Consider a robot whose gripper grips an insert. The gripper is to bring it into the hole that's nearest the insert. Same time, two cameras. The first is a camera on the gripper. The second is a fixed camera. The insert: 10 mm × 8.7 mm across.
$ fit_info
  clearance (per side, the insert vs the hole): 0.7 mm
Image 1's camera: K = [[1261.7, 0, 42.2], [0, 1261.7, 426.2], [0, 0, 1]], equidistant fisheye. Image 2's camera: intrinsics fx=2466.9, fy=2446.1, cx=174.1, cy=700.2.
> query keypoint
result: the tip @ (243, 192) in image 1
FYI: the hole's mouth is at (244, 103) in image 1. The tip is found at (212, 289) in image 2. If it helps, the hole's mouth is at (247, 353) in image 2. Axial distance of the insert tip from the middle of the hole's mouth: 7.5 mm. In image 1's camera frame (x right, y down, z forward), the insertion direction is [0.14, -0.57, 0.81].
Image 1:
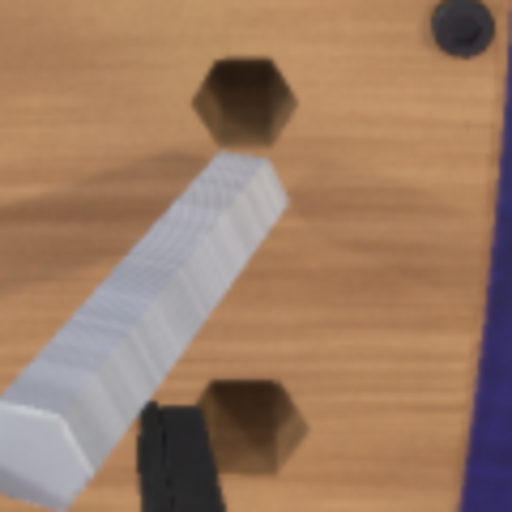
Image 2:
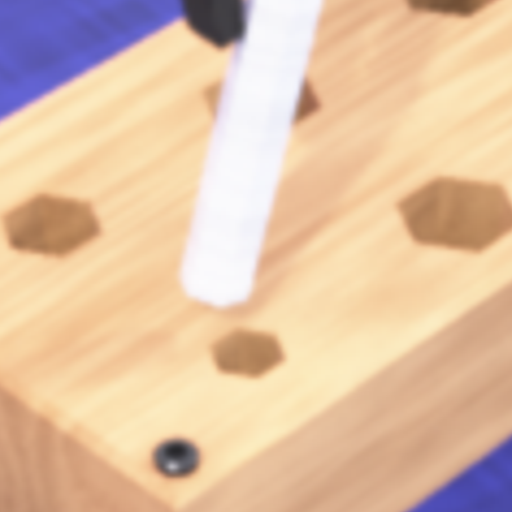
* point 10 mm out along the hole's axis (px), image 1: (244, 138)
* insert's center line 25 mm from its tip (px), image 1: (156, 301)
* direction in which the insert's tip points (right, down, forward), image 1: [0.43, -0.53, 0.73]
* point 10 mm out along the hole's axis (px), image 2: (247, 298)
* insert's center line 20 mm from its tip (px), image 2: (243, 162)
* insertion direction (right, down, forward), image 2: [0.03, 0.66, 0.75]
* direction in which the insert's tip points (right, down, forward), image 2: [-0.20, 0.78, 0.60]
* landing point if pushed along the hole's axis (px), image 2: (213, 330)
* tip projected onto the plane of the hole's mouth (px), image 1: (244, 164)
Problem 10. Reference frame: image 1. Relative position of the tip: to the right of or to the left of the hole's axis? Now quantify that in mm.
0 mm
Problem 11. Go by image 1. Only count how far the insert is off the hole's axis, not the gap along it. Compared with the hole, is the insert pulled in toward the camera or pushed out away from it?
Pushed out
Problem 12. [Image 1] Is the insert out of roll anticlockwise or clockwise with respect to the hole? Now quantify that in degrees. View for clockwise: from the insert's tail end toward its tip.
3° clockwise
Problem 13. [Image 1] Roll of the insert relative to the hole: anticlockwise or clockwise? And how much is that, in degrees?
3° clockwise
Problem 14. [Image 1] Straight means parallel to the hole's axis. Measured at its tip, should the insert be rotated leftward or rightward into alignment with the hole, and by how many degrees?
Leftward, 17°
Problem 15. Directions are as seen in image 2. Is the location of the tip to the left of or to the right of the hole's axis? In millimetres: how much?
5 mm left
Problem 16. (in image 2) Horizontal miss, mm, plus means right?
-5 mm
